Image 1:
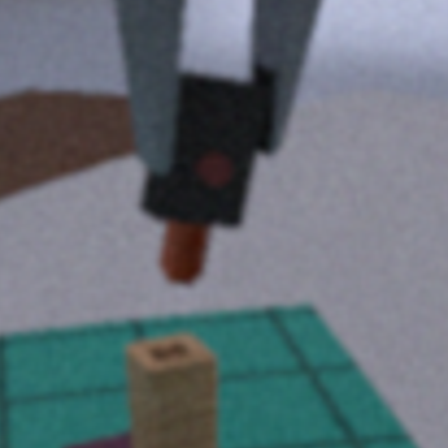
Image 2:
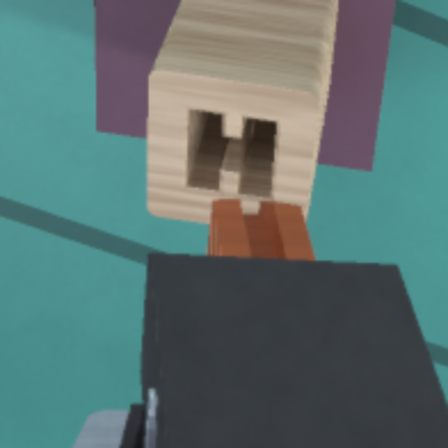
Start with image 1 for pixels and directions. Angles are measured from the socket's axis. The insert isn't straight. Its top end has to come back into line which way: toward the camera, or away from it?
toward
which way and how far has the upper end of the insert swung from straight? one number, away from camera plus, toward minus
+5.7°
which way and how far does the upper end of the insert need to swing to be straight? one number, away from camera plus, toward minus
-5.7°
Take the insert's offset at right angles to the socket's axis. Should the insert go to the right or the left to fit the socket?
It should go to the left.
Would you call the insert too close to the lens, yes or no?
No
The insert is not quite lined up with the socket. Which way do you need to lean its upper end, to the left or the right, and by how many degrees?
To the left, 12.1°
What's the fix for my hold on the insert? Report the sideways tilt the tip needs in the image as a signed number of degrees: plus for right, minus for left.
12.1°
